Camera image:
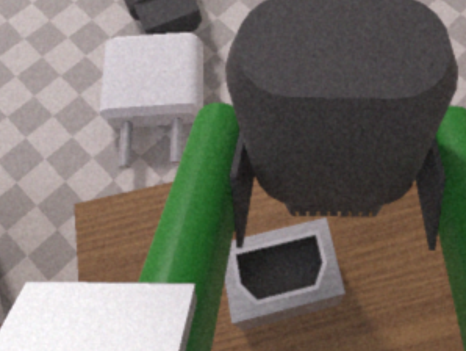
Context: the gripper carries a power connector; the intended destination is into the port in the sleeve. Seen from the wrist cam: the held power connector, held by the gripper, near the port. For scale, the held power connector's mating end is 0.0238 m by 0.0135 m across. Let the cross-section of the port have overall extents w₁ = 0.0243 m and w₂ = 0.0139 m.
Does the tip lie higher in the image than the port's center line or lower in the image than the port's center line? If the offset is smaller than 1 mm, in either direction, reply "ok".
higher
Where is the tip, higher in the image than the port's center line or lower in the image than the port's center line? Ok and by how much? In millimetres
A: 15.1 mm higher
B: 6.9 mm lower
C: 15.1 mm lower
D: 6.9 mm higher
D
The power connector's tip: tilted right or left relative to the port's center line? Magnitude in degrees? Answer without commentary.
1 degree right
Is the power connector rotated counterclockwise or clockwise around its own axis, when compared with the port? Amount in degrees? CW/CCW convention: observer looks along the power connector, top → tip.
15 degrees clockwise
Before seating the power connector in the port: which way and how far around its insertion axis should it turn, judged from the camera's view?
counterclockwise 15°
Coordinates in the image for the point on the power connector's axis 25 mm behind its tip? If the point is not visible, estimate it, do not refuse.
[336, 137]
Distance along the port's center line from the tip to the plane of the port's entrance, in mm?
Can't tell exactly when looking along the axis: probably 46 to 65 mm. A look from the side would help.
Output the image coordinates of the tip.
[333, 183]
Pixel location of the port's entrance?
[281, 268]
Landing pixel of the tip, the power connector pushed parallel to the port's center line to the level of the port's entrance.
[324, 244]
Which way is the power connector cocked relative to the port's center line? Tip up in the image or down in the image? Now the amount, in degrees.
1 degree down
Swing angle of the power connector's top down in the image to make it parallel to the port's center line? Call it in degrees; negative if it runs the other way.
1
